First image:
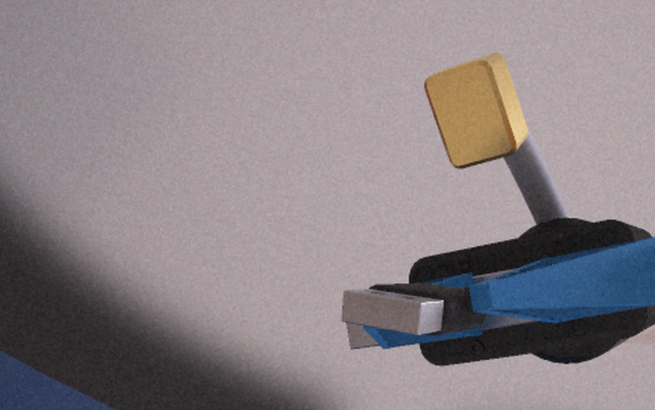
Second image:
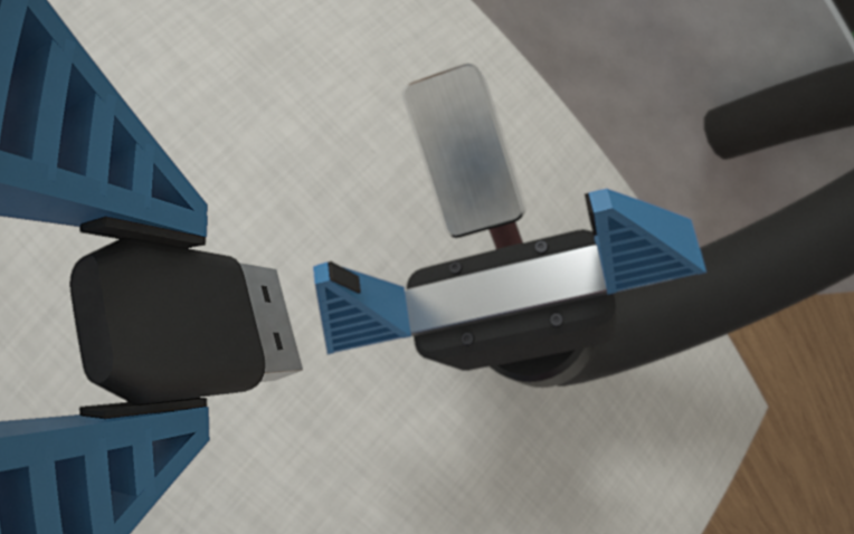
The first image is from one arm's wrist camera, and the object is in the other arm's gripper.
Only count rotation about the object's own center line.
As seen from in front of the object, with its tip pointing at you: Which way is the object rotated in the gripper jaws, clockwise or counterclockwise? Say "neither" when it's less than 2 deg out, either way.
clockwise
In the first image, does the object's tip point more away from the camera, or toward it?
toward
